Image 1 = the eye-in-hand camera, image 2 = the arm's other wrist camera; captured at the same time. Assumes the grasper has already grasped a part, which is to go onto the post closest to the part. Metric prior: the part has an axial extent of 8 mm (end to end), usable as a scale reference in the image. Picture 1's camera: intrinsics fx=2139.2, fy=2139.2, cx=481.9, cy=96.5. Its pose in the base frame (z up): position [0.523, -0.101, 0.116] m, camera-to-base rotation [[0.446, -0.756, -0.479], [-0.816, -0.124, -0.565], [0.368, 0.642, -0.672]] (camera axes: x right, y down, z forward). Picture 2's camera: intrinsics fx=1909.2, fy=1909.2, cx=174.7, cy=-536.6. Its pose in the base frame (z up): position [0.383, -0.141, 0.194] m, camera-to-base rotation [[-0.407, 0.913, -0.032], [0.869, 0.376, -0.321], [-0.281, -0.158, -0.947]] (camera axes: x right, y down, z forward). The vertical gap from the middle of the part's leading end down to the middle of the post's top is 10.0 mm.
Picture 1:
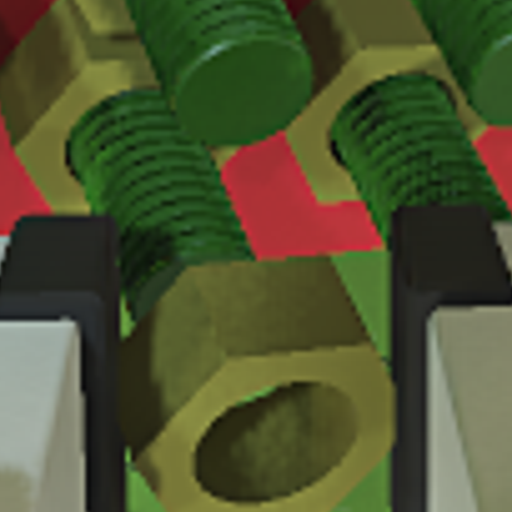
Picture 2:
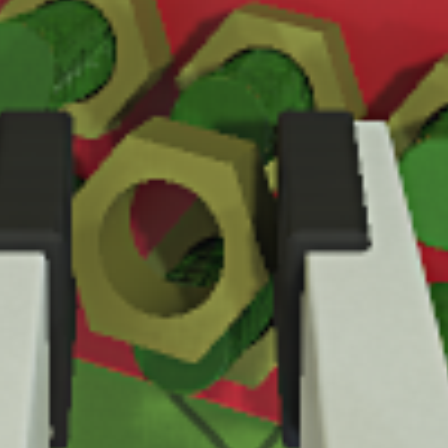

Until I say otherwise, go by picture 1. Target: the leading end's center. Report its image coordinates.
(237, 348)
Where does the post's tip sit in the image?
(197, 299)
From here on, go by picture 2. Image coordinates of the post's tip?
(218, 131)
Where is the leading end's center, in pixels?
(189, 221)
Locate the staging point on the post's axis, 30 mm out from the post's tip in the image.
(117, 198)
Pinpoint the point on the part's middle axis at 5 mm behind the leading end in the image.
(173, 236)
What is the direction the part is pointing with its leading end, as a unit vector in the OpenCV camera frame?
[0.28, 0.13, 0.95]
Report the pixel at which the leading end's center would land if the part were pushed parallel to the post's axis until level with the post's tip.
(219, 197)
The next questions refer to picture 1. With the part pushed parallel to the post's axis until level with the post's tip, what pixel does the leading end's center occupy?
(194, 241)
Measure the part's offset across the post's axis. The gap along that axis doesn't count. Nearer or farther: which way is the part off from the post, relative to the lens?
Nearer
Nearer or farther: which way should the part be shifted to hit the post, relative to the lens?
Farther
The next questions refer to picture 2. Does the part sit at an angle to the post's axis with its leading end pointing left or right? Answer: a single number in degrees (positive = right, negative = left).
0
